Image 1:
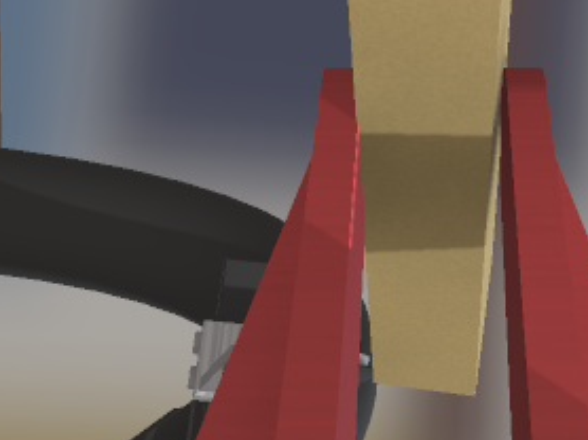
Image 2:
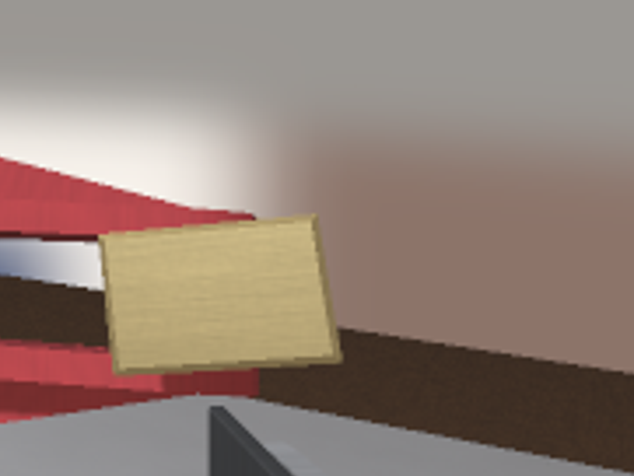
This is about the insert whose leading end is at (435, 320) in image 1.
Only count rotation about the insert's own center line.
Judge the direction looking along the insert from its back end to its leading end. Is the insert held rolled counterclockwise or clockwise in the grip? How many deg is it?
clockwise, 7.9°

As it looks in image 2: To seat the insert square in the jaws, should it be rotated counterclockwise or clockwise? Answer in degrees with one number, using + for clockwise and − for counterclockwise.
7.9

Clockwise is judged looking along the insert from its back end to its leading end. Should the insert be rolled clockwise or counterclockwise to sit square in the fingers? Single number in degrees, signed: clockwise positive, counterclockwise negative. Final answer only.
-7.9

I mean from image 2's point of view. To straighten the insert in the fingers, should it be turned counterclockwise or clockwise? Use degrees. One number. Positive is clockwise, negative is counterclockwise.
7.9

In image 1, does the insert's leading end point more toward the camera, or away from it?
away
